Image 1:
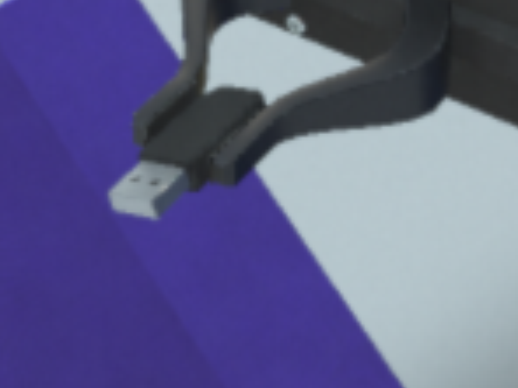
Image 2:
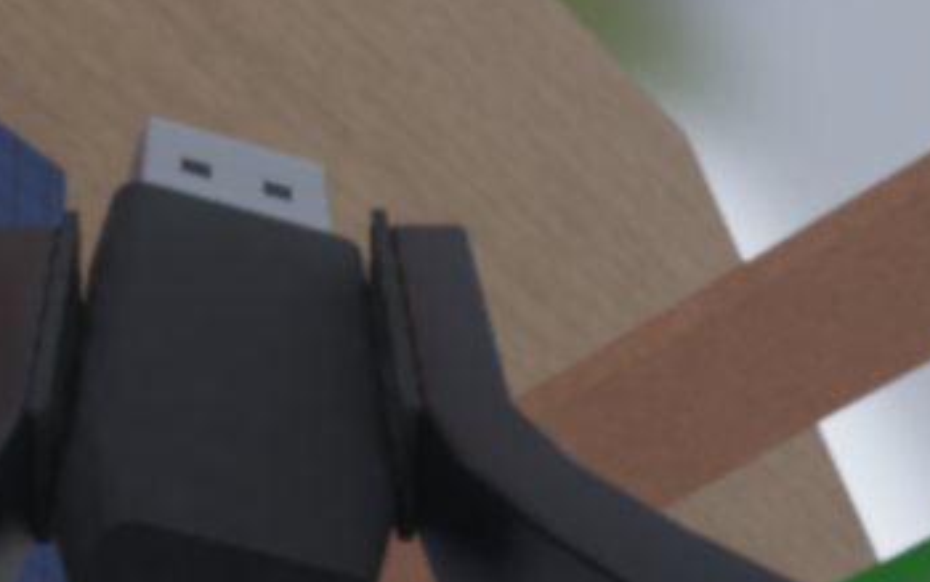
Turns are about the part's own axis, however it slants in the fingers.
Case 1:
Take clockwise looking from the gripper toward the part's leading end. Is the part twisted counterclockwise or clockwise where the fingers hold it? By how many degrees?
clockwise, 18°

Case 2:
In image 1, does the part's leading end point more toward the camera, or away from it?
toward

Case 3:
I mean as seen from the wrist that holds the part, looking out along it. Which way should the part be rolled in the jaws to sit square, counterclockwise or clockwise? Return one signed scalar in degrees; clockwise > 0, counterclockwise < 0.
-18

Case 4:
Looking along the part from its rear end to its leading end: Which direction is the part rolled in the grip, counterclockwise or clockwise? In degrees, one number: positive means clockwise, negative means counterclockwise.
18

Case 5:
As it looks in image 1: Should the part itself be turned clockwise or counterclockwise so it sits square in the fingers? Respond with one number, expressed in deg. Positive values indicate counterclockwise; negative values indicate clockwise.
-18
